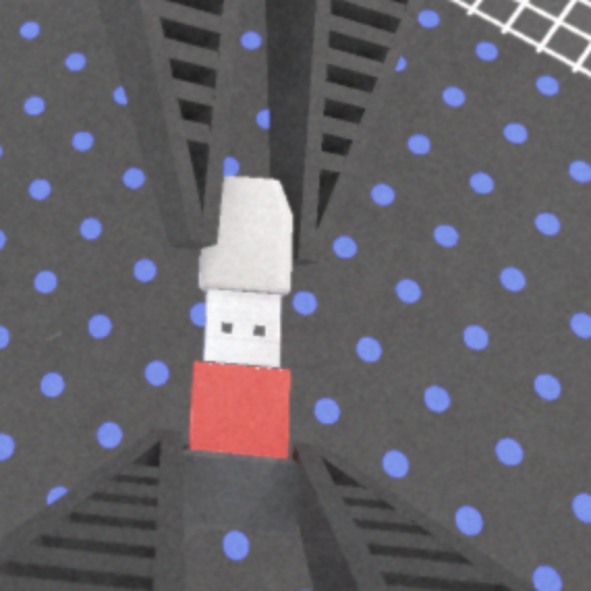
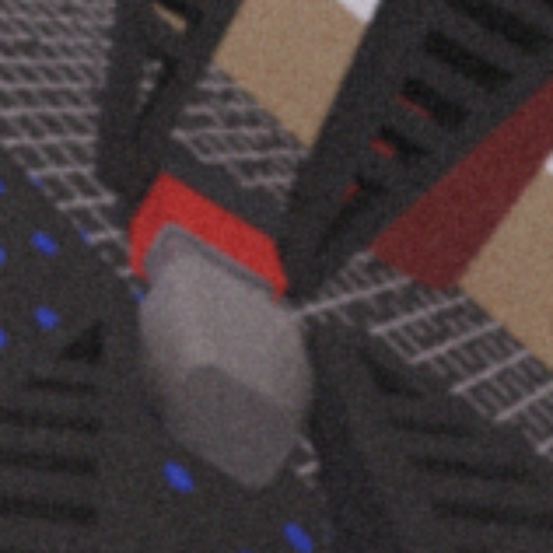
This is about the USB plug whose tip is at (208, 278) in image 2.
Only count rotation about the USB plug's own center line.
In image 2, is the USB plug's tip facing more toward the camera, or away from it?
away
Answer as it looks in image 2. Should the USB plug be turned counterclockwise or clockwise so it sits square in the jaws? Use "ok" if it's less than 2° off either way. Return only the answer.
counterclockwise
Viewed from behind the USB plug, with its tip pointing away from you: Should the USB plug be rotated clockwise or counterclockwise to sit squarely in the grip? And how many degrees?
counterclockwise, 27°
